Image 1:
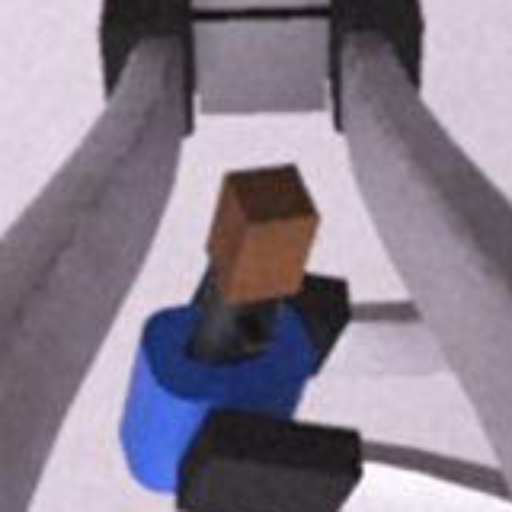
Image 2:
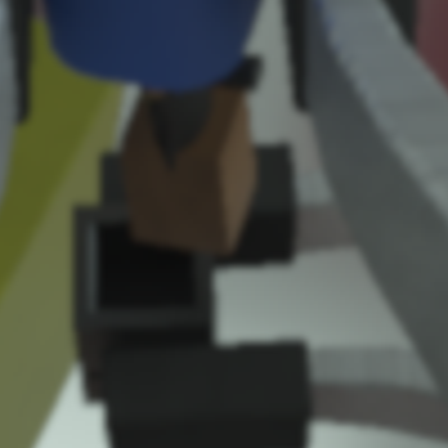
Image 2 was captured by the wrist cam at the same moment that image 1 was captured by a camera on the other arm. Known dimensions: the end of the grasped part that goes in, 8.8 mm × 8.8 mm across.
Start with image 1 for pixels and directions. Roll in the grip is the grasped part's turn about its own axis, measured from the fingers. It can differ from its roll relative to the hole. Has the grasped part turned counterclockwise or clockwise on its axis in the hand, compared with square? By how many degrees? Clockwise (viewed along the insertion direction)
clockwise, 18°
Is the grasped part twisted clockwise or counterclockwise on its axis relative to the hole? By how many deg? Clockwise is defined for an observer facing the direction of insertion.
clockwise, 18°
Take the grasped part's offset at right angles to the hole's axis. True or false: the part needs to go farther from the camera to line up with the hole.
True
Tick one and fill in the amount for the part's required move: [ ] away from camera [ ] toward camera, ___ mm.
Away from camera, 5.0 mm
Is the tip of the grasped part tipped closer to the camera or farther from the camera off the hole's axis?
closer
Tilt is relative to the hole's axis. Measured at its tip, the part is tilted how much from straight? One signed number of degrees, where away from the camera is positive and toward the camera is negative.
-4°
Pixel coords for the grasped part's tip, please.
(273, 193)
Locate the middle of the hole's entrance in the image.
(262, 74)
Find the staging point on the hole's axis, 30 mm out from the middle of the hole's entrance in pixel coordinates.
(266, 254)
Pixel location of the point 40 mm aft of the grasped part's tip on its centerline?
(217, 380)
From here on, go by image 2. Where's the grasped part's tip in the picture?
(196, 211)
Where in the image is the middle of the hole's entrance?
(143, 263)
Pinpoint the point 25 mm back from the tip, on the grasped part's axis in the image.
(173, 38)
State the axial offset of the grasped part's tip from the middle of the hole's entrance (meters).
0.0140 m
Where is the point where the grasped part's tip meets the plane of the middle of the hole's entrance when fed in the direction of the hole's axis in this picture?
(196, 269)
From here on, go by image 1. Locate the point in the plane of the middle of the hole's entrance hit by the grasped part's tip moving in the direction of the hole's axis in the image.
(271, 103)
